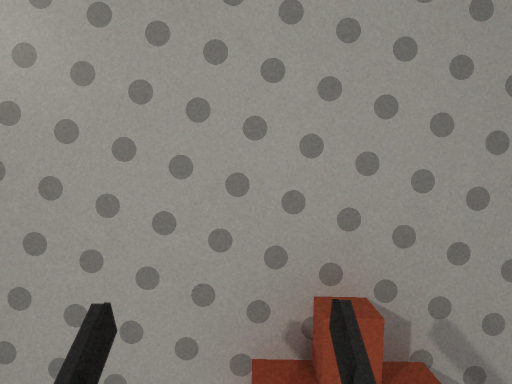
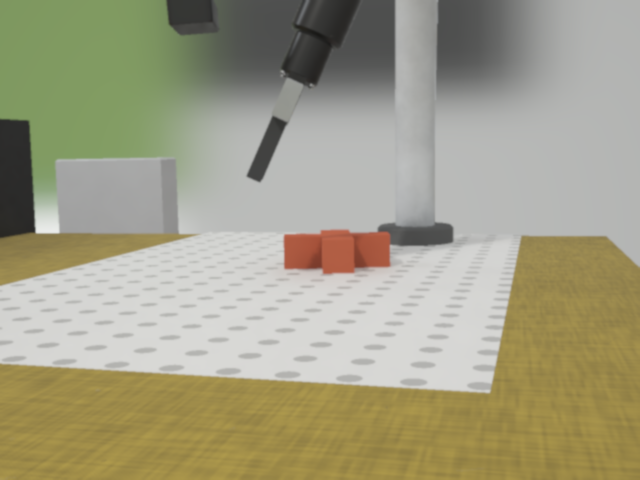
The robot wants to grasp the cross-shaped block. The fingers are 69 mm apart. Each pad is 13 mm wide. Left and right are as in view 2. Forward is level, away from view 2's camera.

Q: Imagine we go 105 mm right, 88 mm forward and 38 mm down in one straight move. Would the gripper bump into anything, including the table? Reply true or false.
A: false
